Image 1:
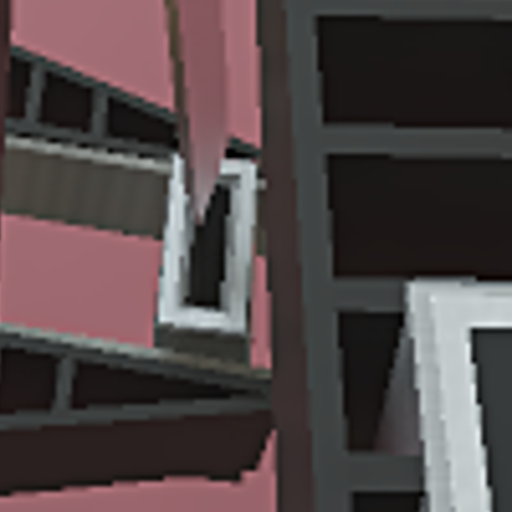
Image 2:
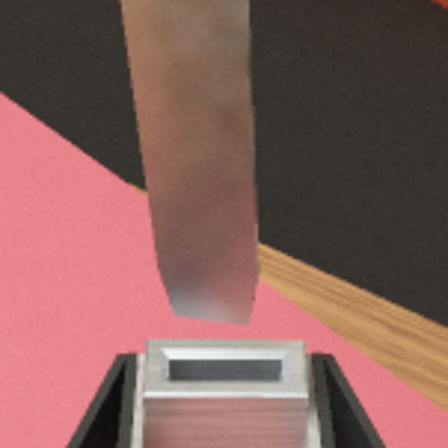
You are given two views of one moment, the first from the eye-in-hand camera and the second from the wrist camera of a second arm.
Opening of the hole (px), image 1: (208, 239)
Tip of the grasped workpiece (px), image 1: (210, 187)
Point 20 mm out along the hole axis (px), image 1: (209, 137)
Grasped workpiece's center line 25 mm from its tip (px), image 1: (197, 37)
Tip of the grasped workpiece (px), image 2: (212, 319)
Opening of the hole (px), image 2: (225, 365)
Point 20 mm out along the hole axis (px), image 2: (226, 240)
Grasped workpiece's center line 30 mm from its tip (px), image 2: (194, 111)
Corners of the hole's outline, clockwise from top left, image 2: (169, 353), (282, 354), (283, 377), (167, 376)
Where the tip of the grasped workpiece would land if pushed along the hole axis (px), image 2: (212, 365)
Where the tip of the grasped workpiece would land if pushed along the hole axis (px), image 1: (210, 226)
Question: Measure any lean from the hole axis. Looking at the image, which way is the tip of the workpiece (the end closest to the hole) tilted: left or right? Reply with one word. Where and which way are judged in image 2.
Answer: right
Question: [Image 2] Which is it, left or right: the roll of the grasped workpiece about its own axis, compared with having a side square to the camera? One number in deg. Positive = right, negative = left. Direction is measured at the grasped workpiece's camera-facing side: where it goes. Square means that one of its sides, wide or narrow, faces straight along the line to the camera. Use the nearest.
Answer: -17.3
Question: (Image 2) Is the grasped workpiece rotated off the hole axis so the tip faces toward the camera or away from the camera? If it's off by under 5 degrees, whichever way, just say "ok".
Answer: ok
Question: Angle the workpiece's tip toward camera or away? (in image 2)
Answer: toward
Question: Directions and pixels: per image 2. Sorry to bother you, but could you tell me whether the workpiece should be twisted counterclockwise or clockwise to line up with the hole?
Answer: Counterclockwise
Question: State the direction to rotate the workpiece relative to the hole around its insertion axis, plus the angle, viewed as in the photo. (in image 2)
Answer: counterclockwise, 13.2°
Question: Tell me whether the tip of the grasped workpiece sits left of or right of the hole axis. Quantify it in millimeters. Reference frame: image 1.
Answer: 0 mm
